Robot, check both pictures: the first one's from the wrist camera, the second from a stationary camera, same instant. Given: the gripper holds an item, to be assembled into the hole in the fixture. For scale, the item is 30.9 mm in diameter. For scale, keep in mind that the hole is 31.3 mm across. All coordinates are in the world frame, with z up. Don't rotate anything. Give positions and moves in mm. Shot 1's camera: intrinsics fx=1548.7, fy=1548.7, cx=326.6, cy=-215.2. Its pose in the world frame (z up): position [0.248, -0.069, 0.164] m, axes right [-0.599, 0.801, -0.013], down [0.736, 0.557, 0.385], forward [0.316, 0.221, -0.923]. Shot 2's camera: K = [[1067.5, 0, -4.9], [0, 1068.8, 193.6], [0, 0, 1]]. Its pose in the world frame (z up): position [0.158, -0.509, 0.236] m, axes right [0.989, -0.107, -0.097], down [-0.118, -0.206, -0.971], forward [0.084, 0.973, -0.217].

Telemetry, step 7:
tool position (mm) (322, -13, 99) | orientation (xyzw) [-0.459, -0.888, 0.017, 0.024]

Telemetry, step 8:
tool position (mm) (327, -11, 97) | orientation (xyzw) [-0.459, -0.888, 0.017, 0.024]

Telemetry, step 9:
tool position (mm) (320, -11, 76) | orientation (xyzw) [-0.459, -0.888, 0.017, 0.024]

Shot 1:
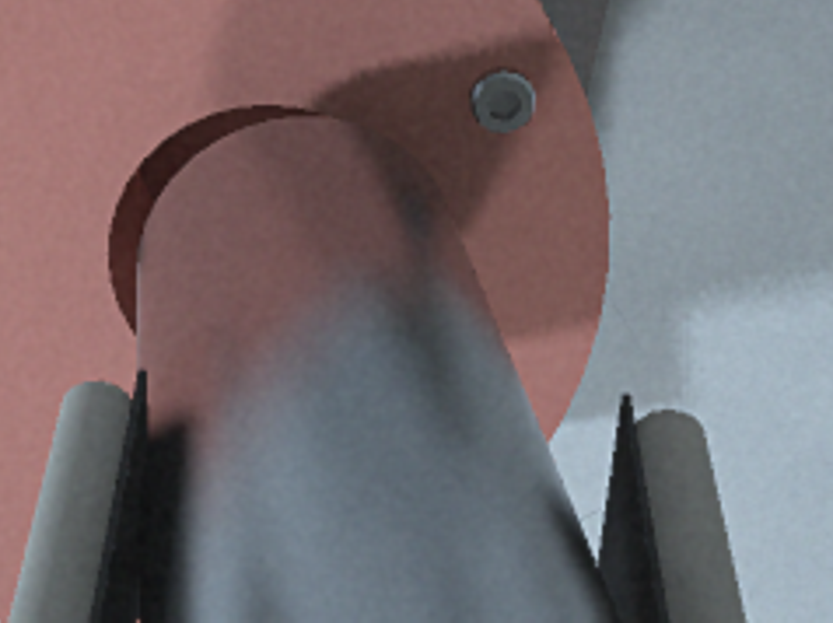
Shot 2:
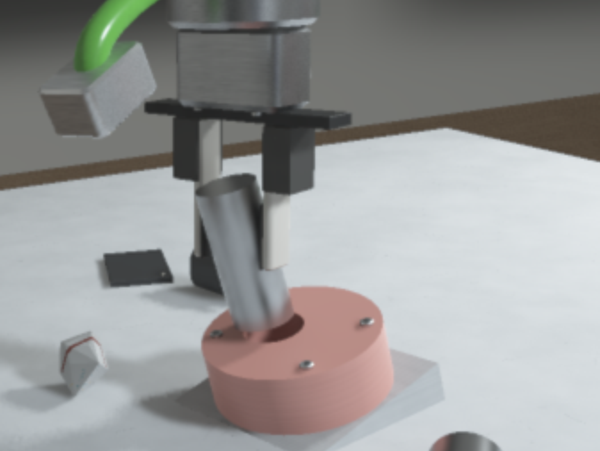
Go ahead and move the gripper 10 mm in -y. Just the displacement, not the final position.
(0, -10, 0)

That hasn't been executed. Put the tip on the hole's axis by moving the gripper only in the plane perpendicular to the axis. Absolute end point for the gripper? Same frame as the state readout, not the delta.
(323, -13, 76)

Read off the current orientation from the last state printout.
[-0.459, -0.888, 0.017, 0.024]

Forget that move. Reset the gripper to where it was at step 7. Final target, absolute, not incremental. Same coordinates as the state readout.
(322, -13, 99)
